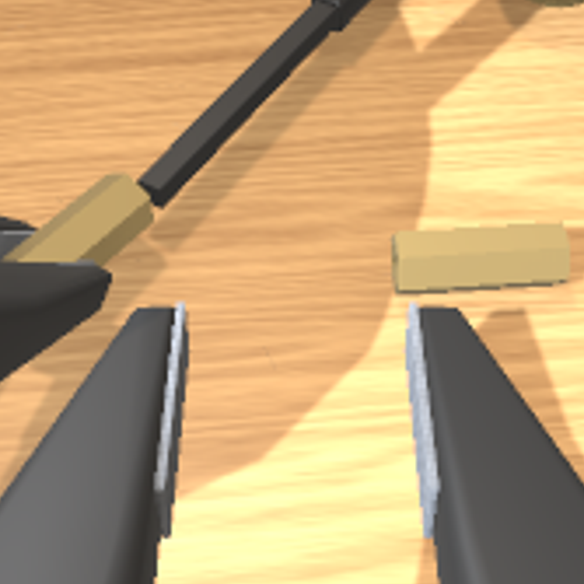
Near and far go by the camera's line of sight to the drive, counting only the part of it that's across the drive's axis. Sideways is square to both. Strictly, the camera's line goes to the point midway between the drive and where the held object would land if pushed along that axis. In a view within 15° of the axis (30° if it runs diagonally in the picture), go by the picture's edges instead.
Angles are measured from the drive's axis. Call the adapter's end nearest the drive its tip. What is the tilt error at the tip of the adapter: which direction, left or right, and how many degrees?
Right, 5°

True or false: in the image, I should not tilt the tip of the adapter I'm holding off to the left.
False

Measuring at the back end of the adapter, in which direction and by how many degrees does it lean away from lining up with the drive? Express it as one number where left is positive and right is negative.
+5°

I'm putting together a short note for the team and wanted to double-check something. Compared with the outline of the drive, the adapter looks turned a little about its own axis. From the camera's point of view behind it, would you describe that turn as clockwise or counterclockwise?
Clockwise

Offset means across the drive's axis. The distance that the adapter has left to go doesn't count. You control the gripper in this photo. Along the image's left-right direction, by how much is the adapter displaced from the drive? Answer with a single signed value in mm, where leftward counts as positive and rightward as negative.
+2.4 mm

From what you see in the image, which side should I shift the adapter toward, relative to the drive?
The right

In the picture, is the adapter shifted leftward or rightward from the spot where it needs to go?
It's shifted leftward.
